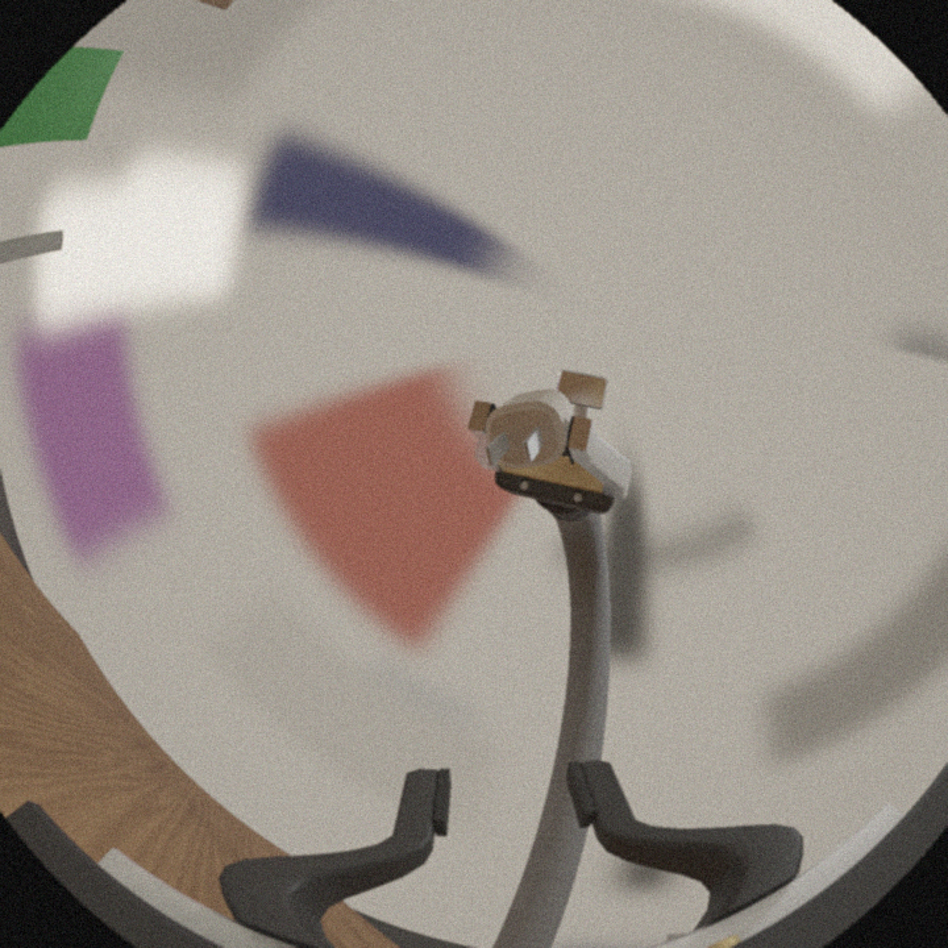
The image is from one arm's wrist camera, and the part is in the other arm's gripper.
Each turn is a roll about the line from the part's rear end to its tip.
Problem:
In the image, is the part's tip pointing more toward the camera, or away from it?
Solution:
Toward

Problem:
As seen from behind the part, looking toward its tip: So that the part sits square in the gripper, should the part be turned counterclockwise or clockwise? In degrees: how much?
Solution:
18 degrees counterclockwise

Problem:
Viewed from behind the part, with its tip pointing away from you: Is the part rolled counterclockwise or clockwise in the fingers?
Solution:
Clockwise

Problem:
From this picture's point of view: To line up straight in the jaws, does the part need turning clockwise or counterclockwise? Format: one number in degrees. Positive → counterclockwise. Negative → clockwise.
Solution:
-18

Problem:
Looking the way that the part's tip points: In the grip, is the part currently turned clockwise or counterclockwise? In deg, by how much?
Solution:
18 degrees clockwise
